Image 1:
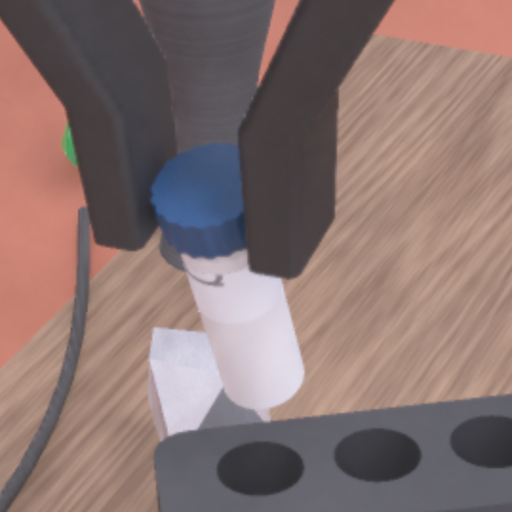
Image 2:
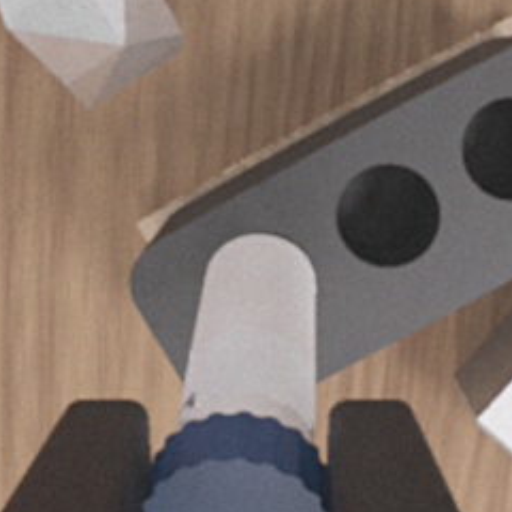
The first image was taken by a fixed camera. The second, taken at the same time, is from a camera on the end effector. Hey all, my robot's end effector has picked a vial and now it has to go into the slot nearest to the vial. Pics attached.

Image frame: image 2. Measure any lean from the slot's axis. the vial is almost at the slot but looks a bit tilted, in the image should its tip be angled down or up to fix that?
its tip should be angled down.
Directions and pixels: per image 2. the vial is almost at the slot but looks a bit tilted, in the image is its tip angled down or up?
its tip is angled up.
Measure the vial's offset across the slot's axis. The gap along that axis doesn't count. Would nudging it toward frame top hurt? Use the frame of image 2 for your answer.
Yes
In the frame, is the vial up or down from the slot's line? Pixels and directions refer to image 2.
It's up from the line in the frame.
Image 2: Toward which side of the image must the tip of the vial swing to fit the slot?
Left
